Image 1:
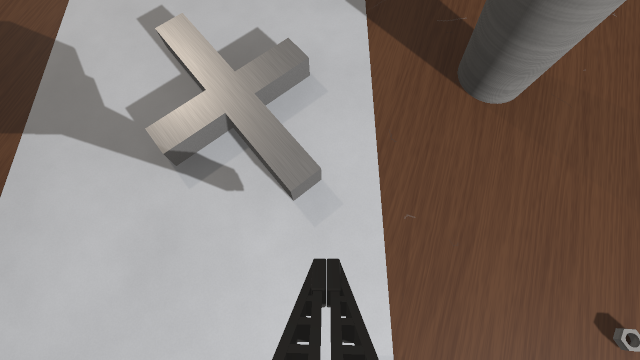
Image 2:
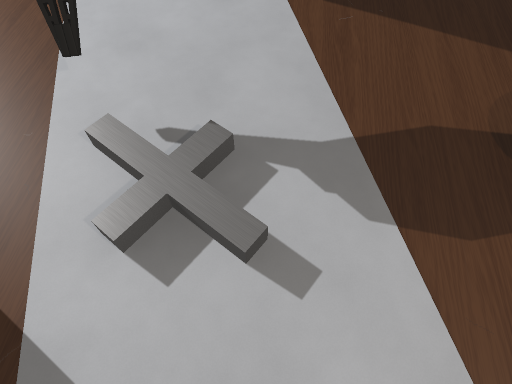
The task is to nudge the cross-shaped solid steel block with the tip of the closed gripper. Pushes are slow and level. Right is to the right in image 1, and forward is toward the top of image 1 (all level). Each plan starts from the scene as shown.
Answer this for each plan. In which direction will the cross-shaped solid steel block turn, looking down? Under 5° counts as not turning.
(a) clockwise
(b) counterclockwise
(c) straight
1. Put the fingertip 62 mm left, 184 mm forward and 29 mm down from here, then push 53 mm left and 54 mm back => b
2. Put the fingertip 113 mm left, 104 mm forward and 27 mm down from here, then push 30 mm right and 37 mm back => b
